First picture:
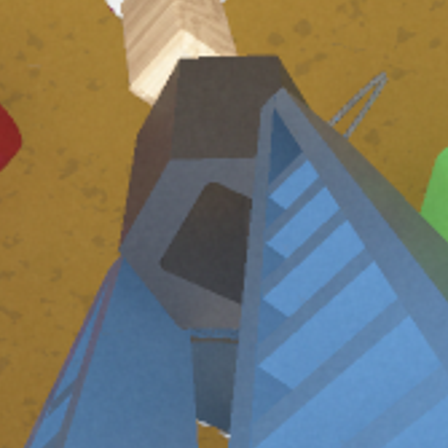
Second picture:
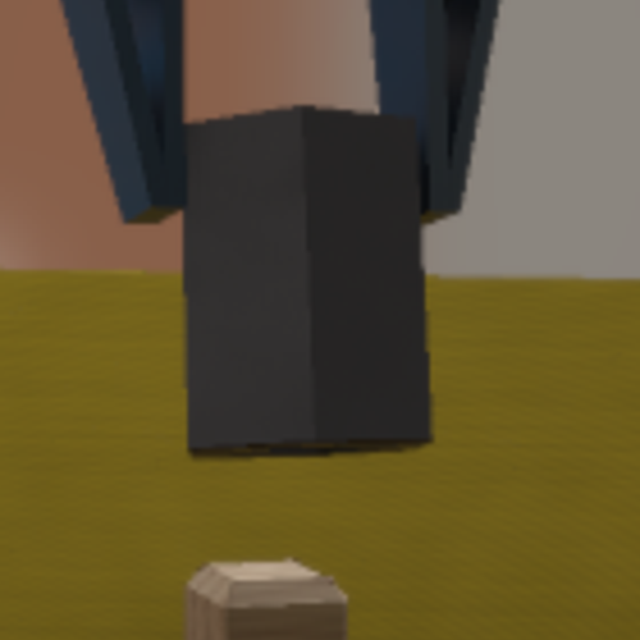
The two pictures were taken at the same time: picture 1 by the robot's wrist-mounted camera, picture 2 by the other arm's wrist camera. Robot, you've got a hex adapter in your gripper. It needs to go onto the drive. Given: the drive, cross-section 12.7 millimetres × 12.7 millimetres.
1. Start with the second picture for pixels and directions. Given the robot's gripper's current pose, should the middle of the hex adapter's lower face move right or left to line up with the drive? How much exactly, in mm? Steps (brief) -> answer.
Leading end at (307, 451), drive at (265, 570)
Gap along the axis ≈ 11.9 mm
Pushed straight on, it lands at (305, 576)
Its miss has a component of 40.1 px right
Scale that way ≈ 10.37 px/mm
Offset = 40.1 / 10.37 = 3.9 mm
Final answer: Left, 3.9 mm

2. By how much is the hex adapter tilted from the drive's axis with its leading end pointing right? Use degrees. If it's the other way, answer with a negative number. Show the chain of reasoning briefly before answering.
Leading end at (307, 451)
30 mm back along its center line: (295, 146)
If it were straight, that would be at (311, 139)
The difference has a component of 15.3 px left
At about 10.15 px/mm, that's 15.3 / 10.15 = 1.5 mm
Its back end leans asin(1.5 / 30) = 3° that way, so its leading end points right
Final answer: 3

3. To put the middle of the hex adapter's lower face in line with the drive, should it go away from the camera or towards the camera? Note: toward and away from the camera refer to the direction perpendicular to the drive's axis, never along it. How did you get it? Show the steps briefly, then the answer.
The second picture: leading end at (307, 451), drive at (265, 570)
The first picture: leading end at (230, 132), drive at (188, 88)
Let g be the gap along the axis, d the offset away from the second picture's camera, and s the offset to the right in the second picture
s ≈ 3.9 mm
In the second picture it looks 11.2 mm out along the axis: 0.98 g + 0.18 d = 11.2
In the first picture it looks 7.2 mm out along the axis: 0.5 g - 0.81 d - 0.29 s = 7.2
Solving: g = 12.0 mm, d = -2.9 mm
Final answer: Away

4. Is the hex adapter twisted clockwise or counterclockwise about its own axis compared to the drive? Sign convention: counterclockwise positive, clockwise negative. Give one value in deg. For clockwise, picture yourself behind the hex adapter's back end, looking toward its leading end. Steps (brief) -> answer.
Across its leading end, its midline runs from (195, 451) to (411, 450)
Matched to the drive, that would run from (184, 453) to (424, 449)
So it's rolled about 12° counterclockwise
Final answer: 12

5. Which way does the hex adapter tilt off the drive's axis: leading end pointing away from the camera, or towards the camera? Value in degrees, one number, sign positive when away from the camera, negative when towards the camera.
-10

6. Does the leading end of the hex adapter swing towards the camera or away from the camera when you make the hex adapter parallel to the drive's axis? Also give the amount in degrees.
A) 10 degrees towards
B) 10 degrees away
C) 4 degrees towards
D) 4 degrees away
B
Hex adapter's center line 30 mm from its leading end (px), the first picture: (232, 242)
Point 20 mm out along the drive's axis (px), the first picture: (203, 162)
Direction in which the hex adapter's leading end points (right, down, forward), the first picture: [0.00, -0.50, 0.87]
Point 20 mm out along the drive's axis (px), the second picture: (268, 363)
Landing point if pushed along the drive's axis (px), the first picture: (219, 89)

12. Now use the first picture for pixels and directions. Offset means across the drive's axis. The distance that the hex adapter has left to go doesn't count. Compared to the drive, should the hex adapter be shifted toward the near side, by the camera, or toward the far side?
Toward the near side, 1.5 mm.

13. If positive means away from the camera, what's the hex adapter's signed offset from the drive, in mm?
+1.5 mm
